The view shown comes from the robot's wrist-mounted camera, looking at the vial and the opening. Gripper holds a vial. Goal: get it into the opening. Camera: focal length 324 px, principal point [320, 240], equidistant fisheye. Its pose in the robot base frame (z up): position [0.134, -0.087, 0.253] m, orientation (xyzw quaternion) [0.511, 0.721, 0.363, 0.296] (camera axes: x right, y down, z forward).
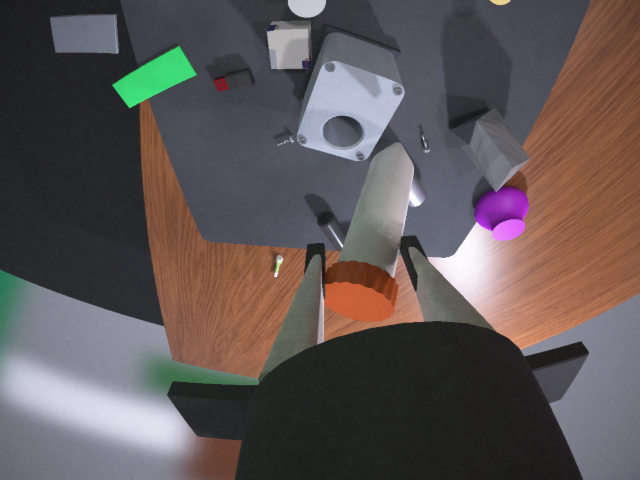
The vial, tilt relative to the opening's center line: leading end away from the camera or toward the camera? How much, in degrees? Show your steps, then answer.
If it were straight, the vial would be seen about 40° from end-on
It's seen about 34° from end-on
Its back end leans 40 - 34 = 6° toward the camera, so its leading end points away from the camera
=> 6° away

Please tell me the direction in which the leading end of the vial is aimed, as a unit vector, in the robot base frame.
[-0.02, 0.26, -0.97]

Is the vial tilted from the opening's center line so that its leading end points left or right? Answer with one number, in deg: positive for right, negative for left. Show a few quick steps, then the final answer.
Leading end at [397, 146]
50 mm back along its center line: [385, 194]
If it were straight, that would be at [406, 201]
The difference has a component of 20.4 px left
At about 1.72 px/mm, that's 20.4 / 1.72 = 11.9 mm
Its back end leans asin(11.9 / 50) = 14° that way, so its leading end points right
=> +14

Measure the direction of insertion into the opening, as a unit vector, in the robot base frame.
[0.00, 0.00, -1.00]

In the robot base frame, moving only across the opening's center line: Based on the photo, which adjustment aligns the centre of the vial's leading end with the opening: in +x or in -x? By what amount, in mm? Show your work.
Move right ≈ -37.9 mm, along [-0.46, 0.89, 0.00]
Move away from the camera ≈ -2.2 mm, along [0.89, 0.46, 0.00]
x: -37.9 × -0.46 + -2.2 × 0.89 = 15.5 mm
=> 15.5 mm +x

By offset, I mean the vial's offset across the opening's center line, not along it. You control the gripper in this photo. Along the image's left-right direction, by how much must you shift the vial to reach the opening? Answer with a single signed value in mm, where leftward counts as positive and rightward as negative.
+37.9 mm

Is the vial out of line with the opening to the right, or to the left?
right
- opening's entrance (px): [342, 133]
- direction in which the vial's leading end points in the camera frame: [0.31, -0.75, 0.58]
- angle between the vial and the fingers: 29°
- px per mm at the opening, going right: 1.4
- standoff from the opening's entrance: 16.8 mm
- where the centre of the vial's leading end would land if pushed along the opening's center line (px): [394, 131]
